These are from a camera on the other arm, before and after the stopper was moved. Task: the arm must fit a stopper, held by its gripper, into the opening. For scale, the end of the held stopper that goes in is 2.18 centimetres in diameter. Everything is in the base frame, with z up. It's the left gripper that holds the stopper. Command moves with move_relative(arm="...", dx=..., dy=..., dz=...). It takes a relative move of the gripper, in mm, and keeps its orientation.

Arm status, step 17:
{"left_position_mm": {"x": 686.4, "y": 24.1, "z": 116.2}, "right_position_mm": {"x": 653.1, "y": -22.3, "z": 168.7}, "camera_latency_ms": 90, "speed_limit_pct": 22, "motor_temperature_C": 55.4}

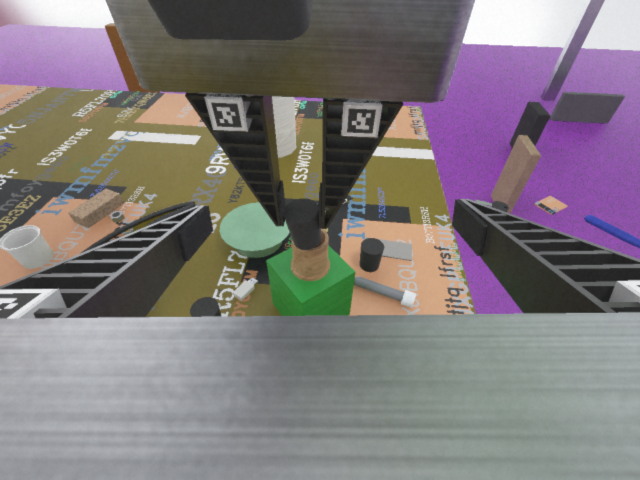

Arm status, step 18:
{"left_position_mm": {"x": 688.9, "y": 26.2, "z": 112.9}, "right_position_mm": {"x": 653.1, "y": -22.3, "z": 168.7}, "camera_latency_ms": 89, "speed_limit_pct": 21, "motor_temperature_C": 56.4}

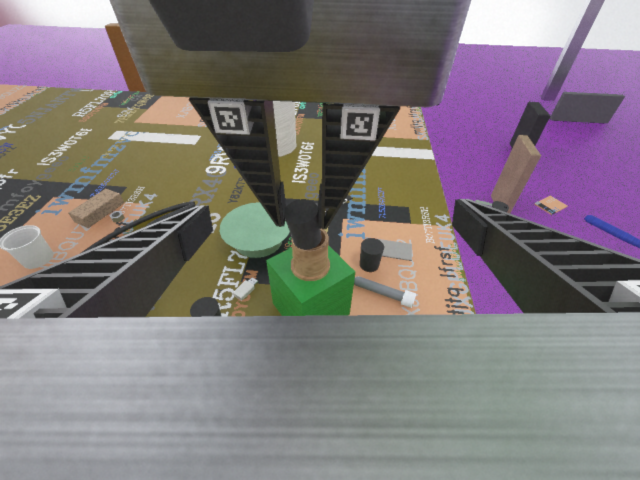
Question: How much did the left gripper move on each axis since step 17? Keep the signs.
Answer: {"x": 2.5, "y": 2.1, "z": -3.3}
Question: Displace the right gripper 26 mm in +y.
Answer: move_relative(arm="right", dx=0.0, dy=26.0, dz=0.0)
